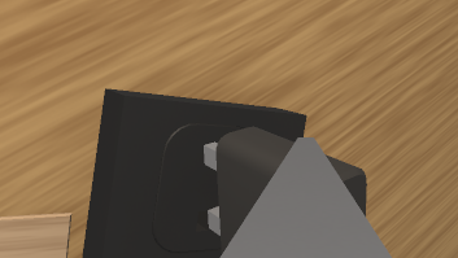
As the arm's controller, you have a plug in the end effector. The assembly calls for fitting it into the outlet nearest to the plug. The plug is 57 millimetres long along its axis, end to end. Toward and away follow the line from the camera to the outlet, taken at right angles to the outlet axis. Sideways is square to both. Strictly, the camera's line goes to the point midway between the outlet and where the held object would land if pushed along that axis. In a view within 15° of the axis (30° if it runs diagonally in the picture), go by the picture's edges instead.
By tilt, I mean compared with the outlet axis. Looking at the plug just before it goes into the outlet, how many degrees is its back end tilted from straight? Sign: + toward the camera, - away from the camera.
-9°
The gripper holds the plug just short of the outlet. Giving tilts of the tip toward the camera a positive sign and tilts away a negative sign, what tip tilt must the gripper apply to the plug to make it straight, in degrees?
-9°
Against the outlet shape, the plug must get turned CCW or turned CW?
CW
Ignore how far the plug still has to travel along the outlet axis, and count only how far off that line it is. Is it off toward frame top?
Yes
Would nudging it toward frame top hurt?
Yes
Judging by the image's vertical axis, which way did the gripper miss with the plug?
Up
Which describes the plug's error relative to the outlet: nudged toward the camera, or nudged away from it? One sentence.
It's nudged toward the camera.
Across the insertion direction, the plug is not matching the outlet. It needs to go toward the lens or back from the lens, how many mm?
Back from the lens, 4 mm.
